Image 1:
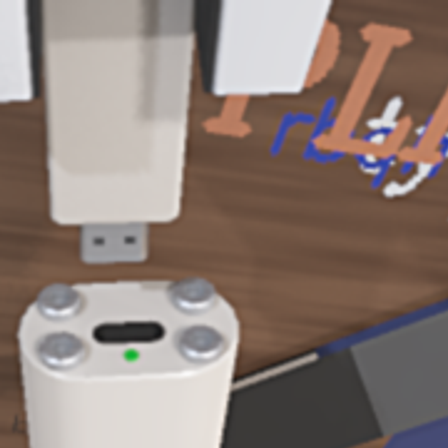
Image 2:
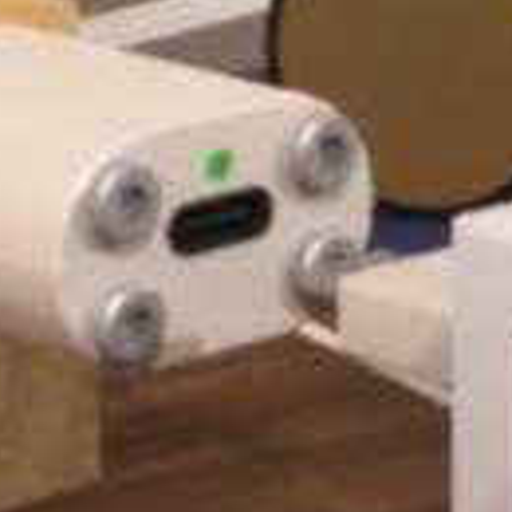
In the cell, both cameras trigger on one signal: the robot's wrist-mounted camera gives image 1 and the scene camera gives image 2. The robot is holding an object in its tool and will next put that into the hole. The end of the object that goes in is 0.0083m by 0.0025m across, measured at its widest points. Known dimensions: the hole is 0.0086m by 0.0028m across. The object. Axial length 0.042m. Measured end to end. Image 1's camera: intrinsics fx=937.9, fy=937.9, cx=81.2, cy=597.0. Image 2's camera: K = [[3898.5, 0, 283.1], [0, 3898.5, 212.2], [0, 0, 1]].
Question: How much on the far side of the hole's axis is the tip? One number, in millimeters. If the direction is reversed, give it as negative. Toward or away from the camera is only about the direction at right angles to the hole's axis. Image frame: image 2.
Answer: 2.7

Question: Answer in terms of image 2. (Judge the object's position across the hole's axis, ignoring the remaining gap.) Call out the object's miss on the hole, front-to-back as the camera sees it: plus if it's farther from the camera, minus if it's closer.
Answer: +2.7 mm

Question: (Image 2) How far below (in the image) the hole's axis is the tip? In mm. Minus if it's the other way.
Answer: 1.1

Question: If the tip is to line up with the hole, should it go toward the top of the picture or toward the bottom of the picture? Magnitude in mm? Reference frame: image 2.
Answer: 1.1 mm up
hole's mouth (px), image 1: [128, 332]
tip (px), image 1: [113, 256]
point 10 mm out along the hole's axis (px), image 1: [131, 272]
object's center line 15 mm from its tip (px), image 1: [115, 144]
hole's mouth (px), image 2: [220, 221]
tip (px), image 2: [344, 274]
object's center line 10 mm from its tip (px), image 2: [444, 303]
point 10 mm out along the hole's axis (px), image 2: [314, 248]
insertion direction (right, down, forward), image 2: [-0.65, -0.18, 0.74]
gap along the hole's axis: 10.7 mm
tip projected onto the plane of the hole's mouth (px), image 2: [243, 244]
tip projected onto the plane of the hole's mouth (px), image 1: [112, 321]
